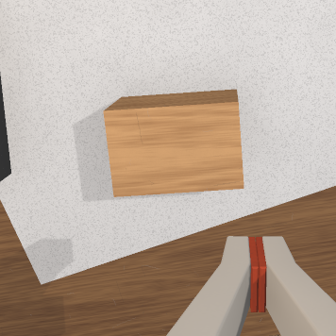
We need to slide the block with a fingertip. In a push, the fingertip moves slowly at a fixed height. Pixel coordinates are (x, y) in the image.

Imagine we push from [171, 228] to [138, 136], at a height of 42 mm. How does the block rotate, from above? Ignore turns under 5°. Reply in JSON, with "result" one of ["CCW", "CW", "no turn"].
{"result": "CW"}
